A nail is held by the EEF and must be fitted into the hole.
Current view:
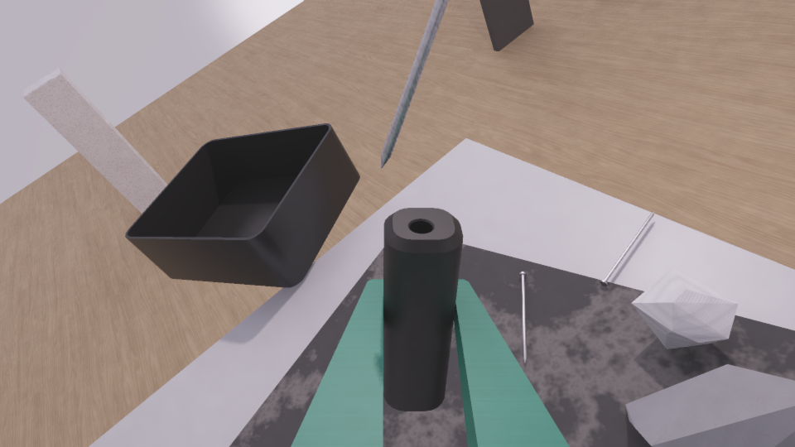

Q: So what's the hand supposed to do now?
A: Tilt the nail's rear end 18° to the left, pivoting on its tip. Shift the nail 8 mm to the right and 6 mm toward the viewer. Then guide it straight in.
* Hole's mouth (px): (421, 226)
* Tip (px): (381, 168)
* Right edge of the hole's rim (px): (432, 226)
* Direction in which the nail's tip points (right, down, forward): [-0.32, 0.77, 0.56]
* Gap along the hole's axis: 9 mm
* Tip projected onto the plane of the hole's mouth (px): (381, 207)
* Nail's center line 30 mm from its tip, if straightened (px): (381, 6)
